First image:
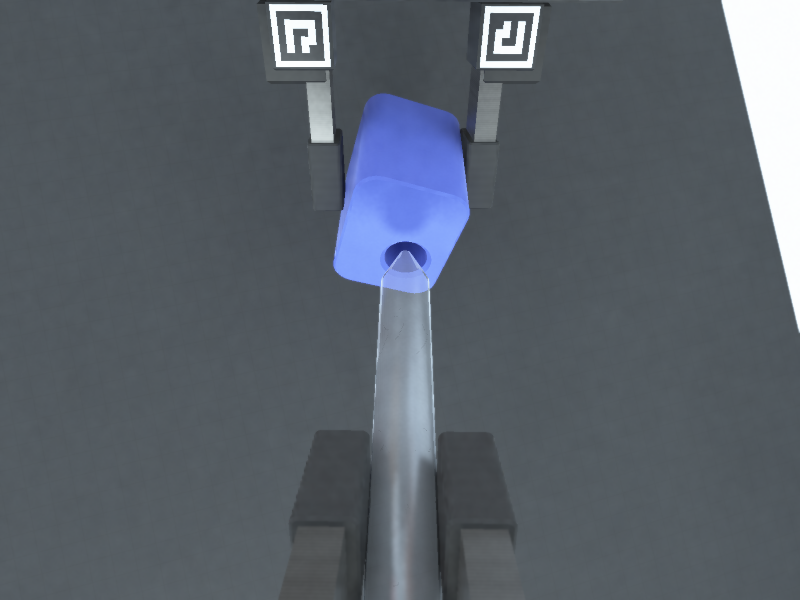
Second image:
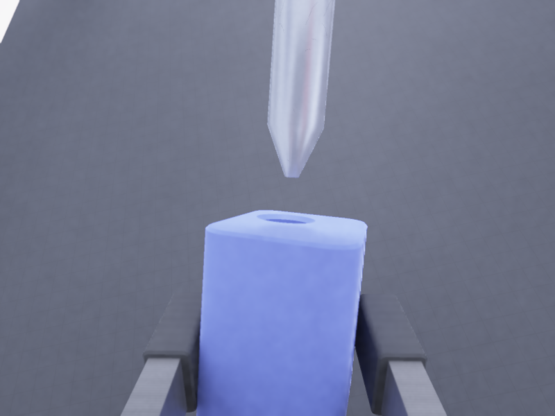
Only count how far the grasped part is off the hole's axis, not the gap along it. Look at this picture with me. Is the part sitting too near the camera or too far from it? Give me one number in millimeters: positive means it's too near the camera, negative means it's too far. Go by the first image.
+13 mm

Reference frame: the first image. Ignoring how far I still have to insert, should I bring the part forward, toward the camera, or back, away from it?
I should bring it back.

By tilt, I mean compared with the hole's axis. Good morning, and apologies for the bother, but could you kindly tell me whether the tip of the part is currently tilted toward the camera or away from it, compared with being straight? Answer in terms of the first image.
Away

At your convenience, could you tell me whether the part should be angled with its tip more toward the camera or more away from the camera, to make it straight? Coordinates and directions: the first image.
Toward
